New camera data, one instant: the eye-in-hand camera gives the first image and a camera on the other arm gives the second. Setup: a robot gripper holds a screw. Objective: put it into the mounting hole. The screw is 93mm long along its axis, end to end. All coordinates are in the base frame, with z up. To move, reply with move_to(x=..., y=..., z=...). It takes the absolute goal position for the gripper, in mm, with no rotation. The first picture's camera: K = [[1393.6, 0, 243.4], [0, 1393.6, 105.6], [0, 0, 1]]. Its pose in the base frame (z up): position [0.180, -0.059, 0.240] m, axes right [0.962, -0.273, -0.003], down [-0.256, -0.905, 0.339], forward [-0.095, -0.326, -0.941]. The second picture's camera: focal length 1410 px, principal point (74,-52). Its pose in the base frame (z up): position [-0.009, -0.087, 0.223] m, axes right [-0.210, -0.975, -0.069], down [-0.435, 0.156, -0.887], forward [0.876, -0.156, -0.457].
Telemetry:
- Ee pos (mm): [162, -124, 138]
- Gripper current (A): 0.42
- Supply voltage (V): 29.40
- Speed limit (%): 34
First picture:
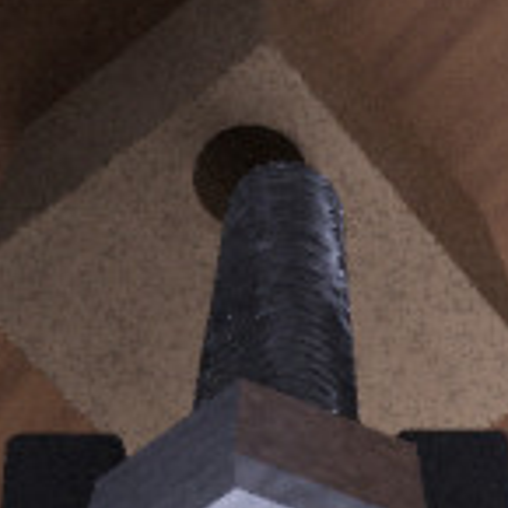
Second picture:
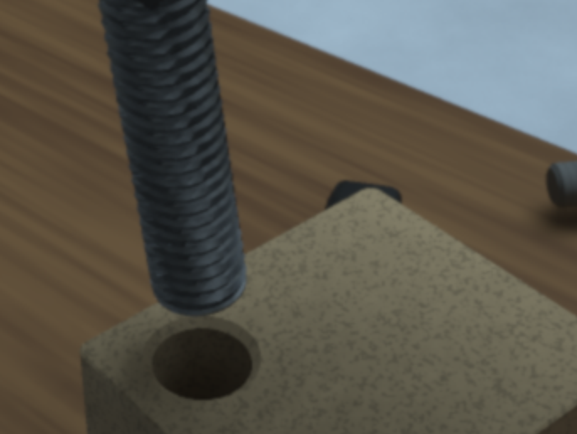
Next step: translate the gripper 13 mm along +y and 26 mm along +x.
move_to(x=188, y=-111, z=138)
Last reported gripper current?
0.42 A
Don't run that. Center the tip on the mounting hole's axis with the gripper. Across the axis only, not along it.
move_to(x=158, y=-123, z=138)
